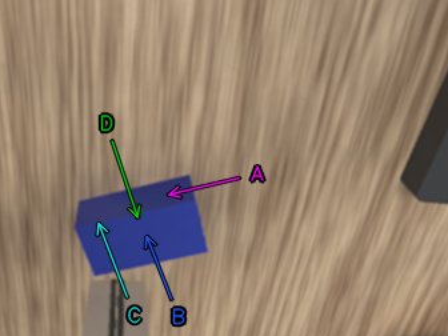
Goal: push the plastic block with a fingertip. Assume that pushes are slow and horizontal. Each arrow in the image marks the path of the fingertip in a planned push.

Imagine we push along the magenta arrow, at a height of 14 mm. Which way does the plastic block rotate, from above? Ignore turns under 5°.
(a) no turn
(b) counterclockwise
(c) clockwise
b
